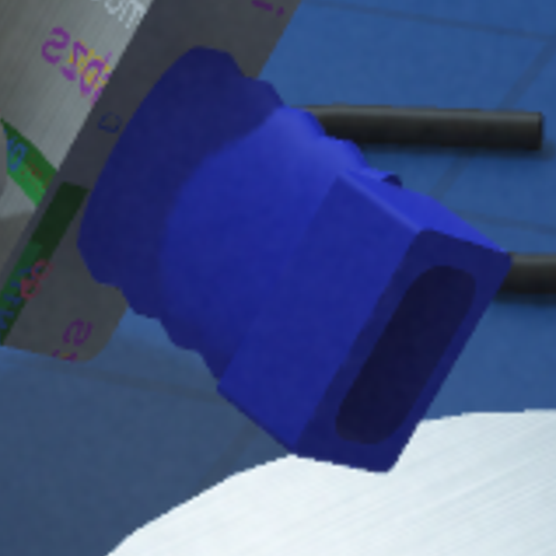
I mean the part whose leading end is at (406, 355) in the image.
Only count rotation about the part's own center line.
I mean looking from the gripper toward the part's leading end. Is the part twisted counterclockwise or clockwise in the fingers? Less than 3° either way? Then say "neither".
Counterclockwise

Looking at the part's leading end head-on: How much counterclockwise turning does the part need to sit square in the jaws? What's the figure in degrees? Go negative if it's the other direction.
+28

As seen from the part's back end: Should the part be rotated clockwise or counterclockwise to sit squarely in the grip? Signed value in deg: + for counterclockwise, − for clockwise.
-28

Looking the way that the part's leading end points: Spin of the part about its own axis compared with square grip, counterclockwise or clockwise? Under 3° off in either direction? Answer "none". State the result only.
Counterclockwise
